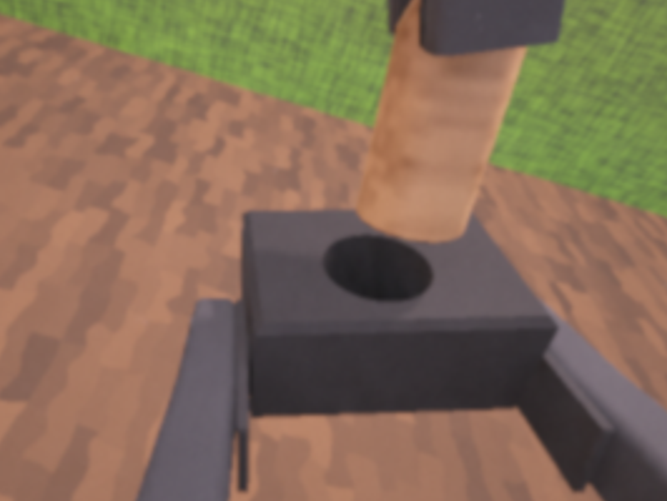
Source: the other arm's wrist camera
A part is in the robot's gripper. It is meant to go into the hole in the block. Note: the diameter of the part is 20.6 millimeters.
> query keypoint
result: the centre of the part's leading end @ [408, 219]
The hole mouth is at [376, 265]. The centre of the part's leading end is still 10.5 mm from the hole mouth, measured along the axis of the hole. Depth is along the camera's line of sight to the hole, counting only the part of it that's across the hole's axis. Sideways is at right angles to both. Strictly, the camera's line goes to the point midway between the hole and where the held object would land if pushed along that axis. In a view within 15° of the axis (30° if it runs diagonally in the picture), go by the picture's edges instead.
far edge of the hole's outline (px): [384, 236]
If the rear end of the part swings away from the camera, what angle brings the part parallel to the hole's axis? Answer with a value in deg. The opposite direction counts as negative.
-10
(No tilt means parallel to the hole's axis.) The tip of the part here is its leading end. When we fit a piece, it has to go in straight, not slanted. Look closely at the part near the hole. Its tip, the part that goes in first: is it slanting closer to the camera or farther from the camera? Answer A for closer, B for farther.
A
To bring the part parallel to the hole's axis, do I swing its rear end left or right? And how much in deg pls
1° left
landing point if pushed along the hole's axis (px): [397, 261]
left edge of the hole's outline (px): [323, 253]
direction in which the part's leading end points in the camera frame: [-0.09, 0.87, 0.48]
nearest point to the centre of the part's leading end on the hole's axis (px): [386, 223]
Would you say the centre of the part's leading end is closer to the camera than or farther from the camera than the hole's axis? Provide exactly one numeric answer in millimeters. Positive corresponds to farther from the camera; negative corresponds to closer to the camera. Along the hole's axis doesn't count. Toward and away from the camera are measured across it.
3.0
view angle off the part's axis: 69°
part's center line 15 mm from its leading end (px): [429, 145]
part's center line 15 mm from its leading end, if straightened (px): [426, 149]
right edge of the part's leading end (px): [460, 231]
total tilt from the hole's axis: 10°
